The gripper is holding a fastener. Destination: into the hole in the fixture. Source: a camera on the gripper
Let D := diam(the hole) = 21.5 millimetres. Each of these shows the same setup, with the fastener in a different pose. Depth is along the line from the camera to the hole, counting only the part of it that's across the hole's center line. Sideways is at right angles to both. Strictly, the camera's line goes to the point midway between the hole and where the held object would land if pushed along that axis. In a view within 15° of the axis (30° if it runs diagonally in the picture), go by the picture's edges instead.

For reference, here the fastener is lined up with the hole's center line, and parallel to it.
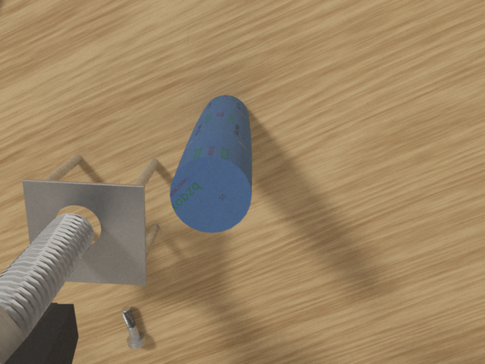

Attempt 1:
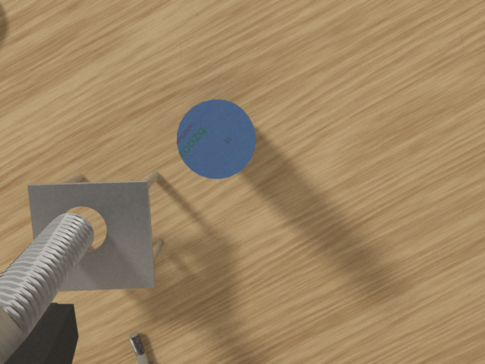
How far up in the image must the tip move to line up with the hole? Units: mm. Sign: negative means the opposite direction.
0.1
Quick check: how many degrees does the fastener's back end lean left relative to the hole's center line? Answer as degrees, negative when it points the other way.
2
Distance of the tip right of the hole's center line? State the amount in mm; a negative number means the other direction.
-3.0
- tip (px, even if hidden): [72, 232]
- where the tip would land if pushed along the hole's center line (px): [76, 229]

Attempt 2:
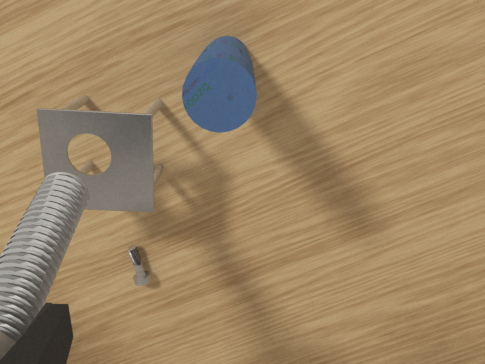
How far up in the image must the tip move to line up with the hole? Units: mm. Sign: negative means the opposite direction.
4.9
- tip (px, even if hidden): [66, 189]
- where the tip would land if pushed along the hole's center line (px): [90, 164]

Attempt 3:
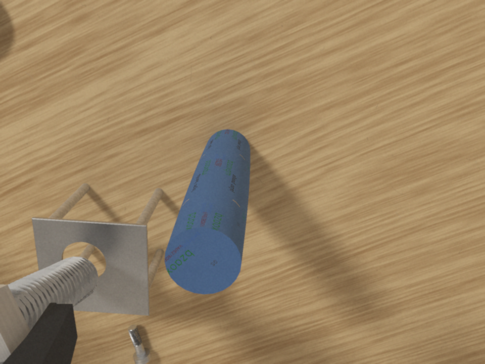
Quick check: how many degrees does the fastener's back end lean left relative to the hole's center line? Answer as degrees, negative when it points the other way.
11
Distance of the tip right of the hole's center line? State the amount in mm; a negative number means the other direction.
1.7
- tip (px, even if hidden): [77, 277]
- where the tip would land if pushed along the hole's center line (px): [88, 261]

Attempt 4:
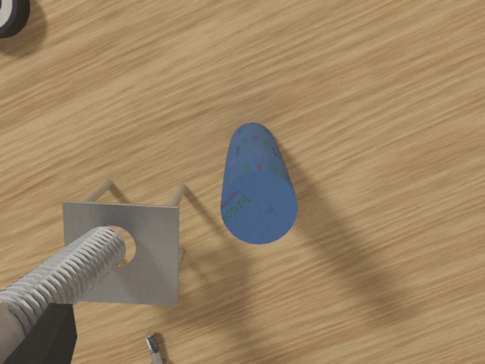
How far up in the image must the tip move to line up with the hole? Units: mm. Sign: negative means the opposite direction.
-4.5
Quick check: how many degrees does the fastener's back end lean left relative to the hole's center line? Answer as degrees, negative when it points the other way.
10
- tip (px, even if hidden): [106, 246]
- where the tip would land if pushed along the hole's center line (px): [112, 238]

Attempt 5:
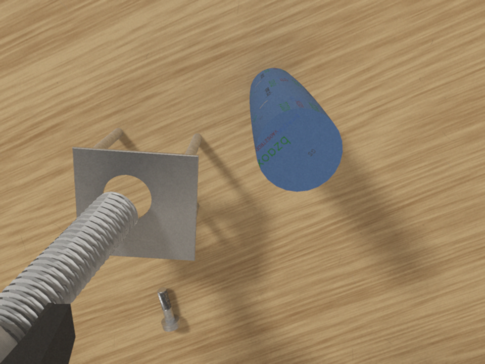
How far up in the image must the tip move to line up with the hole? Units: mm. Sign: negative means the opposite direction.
3.1
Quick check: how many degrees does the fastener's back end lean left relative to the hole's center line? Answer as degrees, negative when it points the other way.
15
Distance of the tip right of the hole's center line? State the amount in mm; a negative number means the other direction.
-2.5
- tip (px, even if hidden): [118, 210]
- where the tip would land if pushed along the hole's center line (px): [122, 204]

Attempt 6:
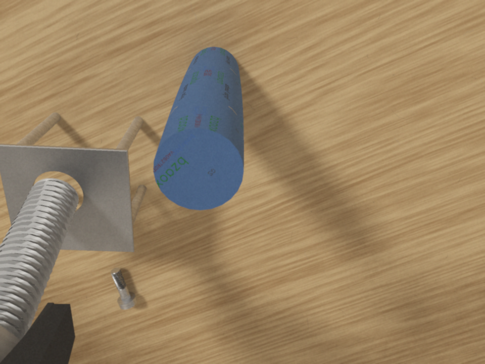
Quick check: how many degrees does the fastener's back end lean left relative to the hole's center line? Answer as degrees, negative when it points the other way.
-8
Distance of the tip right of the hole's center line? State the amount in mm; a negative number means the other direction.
-0.3
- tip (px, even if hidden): [55, 195]
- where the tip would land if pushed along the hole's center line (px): [57, 193]

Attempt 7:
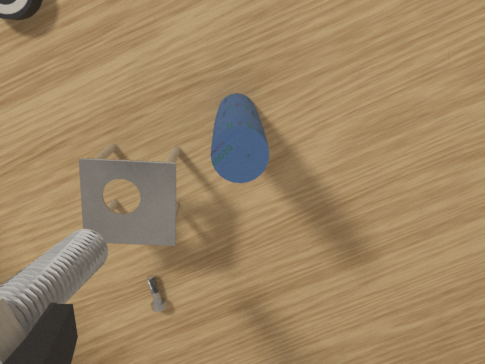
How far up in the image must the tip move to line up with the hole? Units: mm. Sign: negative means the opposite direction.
4.7
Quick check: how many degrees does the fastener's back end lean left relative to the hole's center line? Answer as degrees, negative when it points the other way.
6
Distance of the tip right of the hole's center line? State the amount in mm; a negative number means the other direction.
-2.0
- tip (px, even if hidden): [87, 248]
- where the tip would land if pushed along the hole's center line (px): [118, 204]
